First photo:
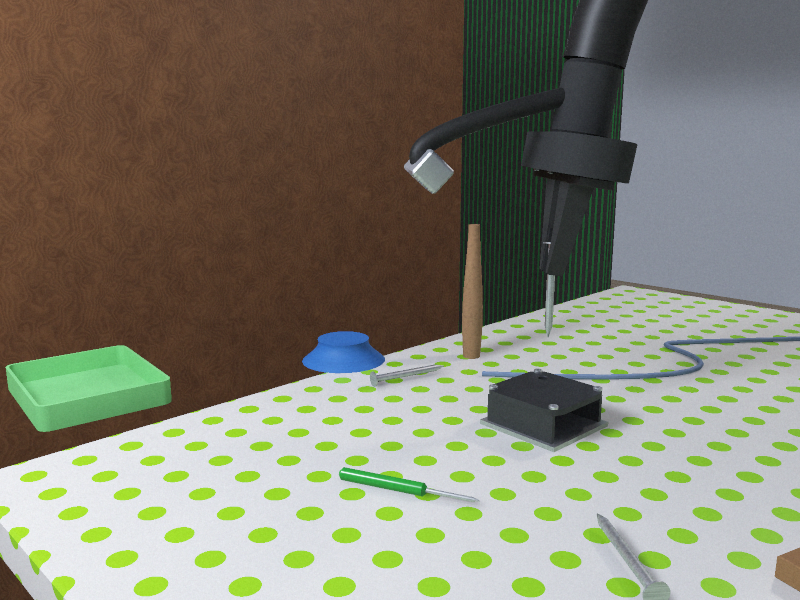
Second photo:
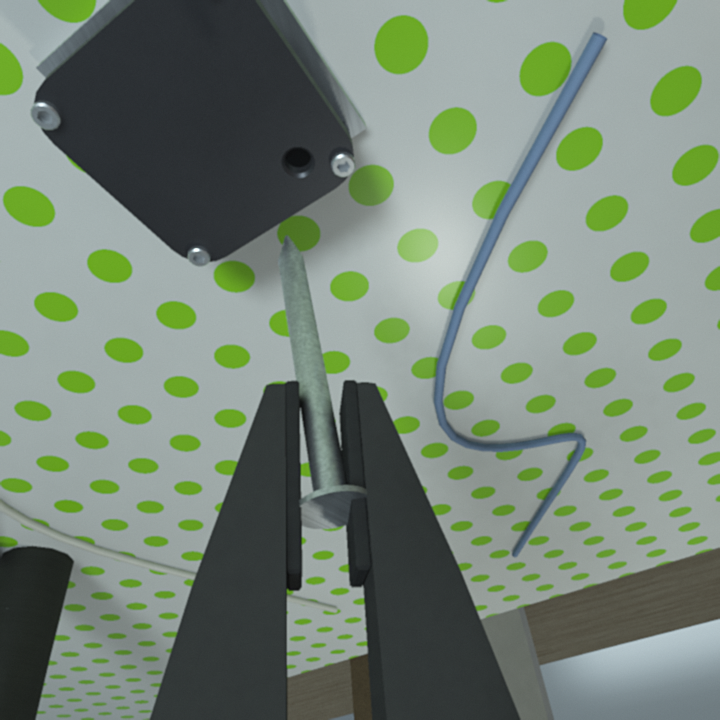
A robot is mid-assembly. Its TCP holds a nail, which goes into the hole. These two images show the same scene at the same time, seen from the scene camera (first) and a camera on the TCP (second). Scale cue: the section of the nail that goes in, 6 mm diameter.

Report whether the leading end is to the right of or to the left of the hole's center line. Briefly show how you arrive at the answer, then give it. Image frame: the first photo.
Leading end at (548, 337), hole at (542, 377)
Gap along the axis ≈ 33.4 mm
Pushed straight in, it lands at (546, 378)
Its miss has a component of 3.2 px to the right
Scale that way ≈ 1.32 px/mm
Offset = 3.2 / 1.32 = 2.4 mm
Answer: Right

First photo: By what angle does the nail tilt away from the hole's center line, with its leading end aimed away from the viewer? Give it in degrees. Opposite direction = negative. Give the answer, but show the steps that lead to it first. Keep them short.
If it were straight, the nail would be seen about 74° from end-on
It's seen about 81° from end-on
Its back end leans 81 - 74 = 7° away from the viewer, so its leading end points toward the viewer
Answer: -7

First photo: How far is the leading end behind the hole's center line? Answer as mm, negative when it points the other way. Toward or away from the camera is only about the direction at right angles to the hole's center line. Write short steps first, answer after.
The first photo: leading end at (548, 337), hole at (542, 377)
The second photo: leading end at (286, 237), hole at (298, 162)
Let g be the gap along the axis, d the offset away from the first photo's camera, and s the offset to the right in the first photo
s ≈ 2.4 mm
In the first photo it looks 30.7 mm out along the axis: 0.95 g + 0.32 d = 30.7
In the second photo it looks -3.3 mm across the axis (right is positive): 0.95 d - 0.33 s = -3.3
Solving: g = 33.2 mm, d = -2.6 mm
Answer: -2.6
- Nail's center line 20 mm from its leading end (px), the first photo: (549, 311)
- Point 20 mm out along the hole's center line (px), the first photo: (544, 352)
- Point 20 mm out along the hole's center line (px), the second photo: (299, 201)
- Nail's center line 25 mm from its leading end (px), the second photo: (299, 308)
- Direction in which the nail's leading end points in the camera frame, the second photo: [-0.19, -0.75, 0.63]
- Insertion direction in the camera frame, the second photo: [-0.09, -0.73, 0.67]
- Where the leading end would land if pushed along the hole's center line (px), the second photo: (286, 167)

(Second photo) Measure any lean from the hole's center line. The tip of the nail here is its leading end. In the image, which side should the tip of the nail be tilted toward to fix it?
Right

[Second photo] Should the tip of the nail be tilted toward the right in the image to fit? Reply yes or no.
yes

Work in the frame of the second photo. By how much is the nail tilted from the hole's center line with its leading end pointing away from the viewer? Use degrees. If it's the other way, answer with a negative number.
-2

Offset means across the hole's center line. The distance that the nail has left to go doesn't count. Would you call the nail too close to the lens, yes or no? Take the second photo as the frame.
No

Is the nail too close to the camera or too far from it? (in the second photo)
Too far
